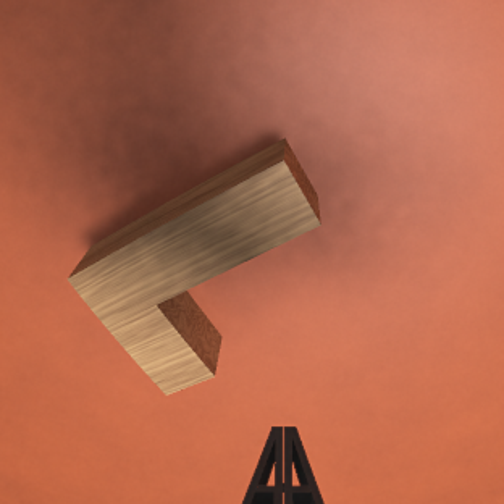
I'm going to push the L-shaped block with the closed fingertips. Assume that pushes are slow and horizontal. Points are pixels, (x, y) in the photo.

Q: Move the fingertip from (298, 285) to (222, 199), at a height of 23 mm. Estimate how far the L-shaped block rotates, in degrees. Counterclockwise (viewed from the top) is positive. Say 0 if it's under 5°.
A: 26
